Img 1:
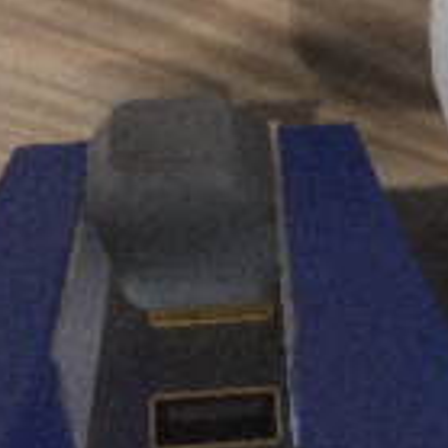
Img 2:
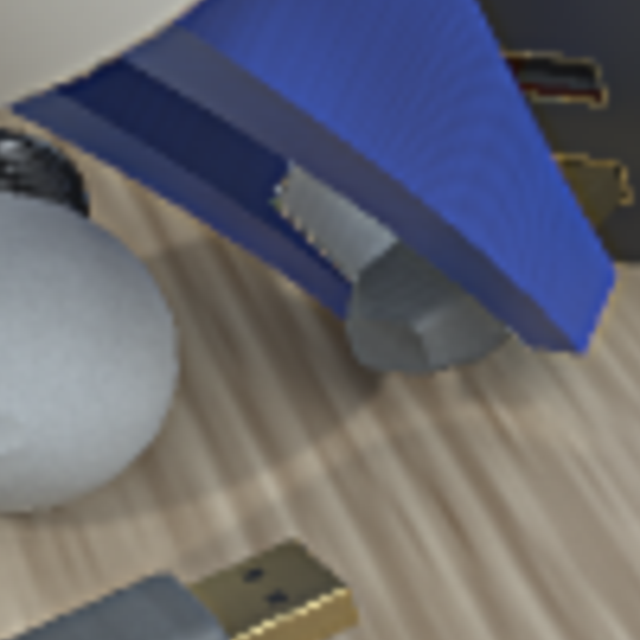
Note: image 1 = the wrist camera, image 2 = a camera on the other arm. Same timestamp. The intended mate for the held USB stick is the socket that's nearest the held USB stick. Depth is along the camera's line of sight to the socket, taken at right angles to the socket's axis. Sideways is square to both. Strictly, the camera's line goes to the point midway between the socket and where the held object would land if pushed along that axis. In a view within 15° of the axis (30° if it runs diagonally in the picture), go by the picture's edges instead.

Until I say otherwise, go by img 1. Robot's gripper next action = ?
It's lined up and straight, so guide it straight in.
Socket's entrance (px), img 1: (210, 296)
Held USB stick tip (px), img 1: (211, 296)
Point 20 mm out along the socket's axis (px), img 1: (192, 223)
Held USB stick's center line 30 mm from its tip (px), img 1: (180, 174)
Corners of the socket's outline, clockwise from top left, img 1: (153, 279), (266, 271), (269, 314), (153, 322)
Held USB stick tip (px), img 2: (575, 178)
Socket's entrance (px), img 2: (576, 178)
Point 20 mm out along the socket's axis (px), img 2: (479, 265)
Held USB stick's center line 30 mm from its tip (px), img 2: (425, 312)
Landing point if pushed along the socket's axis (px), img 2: (576, 178)
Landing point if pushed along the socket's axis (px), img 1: (211, 297)
